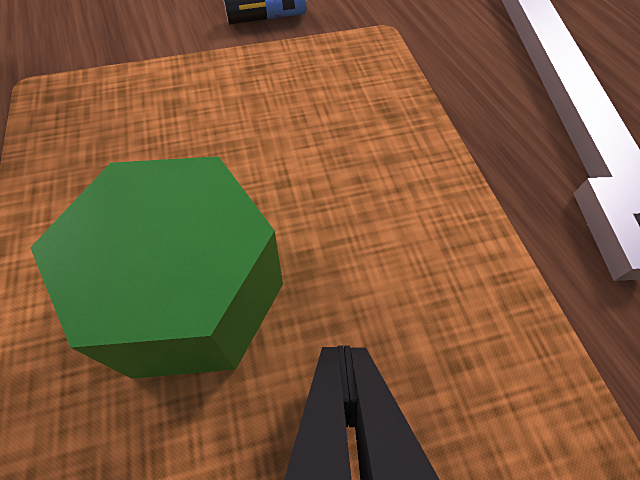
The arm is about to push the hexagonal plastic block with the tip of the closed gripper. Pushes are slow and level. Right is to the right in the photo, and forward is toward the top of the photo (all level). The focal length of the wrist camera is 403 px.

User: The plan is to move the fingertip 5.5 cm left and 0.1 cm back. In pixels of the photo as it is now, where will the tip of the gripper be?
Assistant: (186, 358)

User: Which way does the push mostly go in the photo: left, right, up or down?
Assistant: left

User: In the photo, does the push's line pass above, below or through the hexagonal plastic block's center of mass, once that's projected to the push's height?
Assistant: Below it

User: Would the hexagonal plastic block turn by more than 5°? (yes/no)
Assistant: yes
